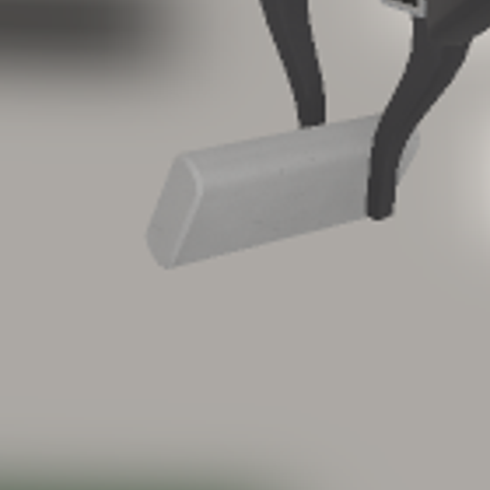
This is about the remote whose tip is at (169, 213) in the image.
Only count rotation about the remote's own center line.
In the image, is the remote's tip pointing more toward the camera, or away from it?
Toward
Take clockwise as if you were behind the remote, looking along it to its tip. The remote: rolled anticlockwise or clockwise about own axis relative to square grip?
Anticlockwise
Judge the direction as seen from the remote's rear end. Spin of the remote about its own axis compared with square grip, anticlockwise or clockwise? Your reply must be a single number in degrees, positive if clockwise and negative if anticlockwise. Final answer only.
-27
